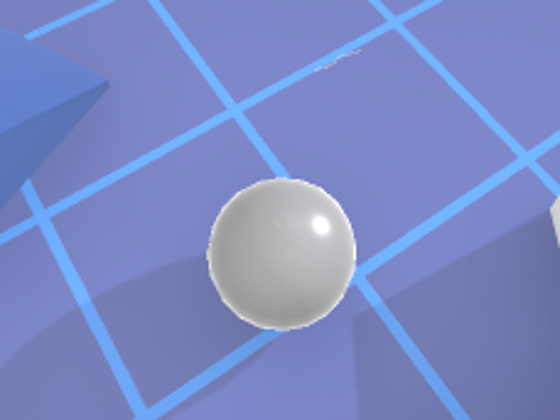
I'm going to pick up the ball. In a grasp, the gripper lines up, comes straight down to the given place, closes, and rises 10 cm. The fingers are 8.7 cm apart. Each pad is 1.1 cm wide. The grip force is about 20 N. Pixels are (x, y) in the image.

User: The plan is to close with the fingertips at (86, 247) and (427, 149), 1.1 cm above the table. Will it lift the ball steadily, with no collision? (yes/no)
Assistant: no
